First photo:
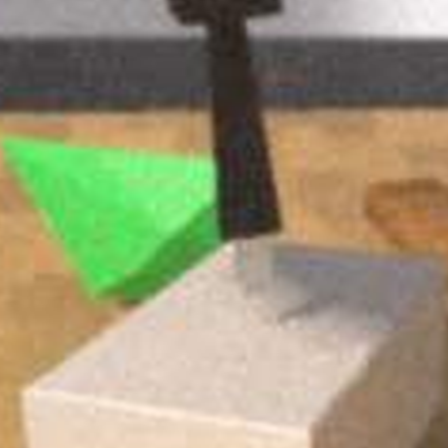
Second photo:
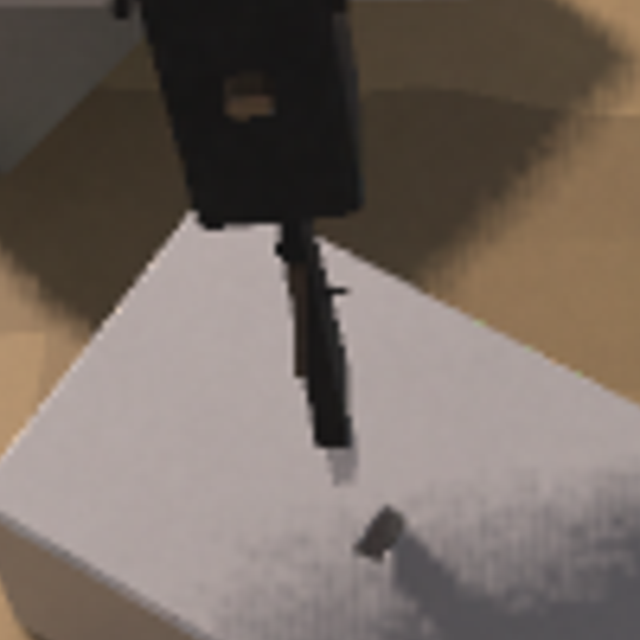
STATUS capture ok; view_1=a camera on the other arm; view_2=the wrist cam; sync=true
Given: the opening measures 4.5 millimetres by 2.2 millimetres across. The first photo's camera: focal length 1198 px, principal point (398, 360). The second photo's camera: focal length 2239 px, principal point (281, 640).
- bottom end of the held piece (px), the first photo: (258, 292)

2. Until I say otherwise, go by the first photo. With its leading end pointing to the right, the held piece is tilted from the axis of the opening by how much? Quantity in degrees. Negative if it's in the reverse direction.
5

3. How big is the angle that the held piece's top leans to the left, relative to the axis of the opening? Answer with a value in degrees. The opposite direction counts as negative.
5

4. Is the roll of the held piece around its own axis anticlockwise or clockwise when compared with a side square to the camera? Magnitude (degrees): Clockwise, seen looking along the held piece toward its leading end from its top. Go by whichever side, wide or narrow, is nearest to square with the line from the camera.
Unclear from this view: somewhere between 33 degrees clockwise and 23 degrees anticlockwise. A closer look or another angle would help.
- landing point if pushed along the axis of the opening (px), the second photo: (346, 494)

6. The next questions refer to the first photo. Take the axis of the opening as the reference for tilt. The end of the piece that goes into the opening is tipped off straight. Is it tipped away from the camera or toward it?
away

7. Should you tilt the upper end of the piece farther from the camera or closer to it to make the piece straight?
farther
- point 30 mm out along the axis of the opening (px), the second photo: (375, 337)
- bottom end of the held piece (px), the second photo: (344, 463)
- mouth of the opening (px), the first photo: (281, 321)
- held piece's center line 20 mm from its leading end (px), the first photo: (240, 144)
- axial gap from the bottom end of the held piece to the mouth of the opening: 5.4 mm

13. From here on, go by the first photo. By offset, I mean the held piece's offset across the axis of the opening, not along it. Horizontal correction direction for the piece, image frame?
right

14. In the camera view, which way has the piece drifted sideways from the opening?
To the left
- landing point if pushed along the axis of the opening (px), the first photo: (258, 330)
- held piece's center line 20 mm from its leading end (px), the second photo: (310, 304)

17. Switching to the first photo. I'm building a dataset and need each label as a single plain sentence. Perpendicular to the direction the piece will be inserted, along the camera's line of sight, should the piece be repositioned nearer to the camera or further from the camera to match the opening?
It should be repositioned further from the camera.
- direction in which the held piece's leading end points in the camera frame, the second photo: [0.14, 0.48, 0.87]
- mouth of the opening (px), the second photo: (382, 534)

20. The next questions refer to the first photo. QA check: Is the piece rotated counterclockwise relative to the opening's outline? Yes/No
Yes

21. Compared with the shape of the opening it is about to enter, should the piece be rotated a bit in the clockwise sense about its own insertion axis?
Yes
